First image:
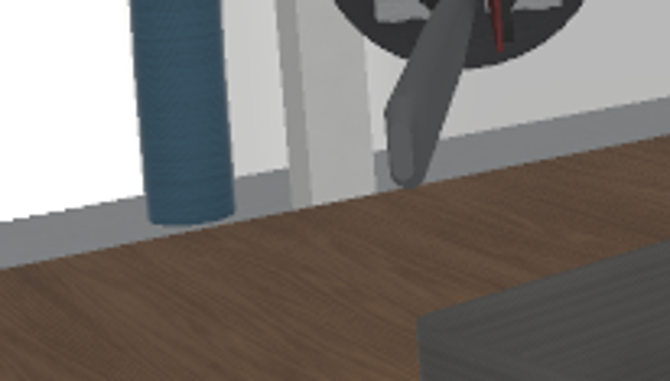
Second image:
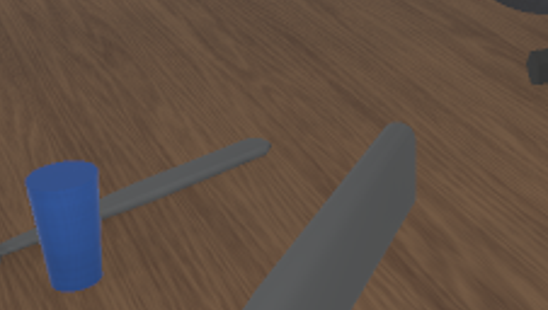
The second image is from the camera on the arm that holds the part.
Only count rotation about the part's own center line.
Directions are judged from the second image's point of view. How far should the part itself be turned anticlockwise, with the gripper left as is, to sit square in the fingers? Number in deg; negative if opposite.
+0.1
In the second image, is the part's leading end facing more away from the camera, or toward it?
Away
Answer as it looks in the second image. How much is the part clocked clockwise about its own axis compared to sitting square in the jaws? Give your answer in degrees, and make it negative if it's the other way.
+0.1
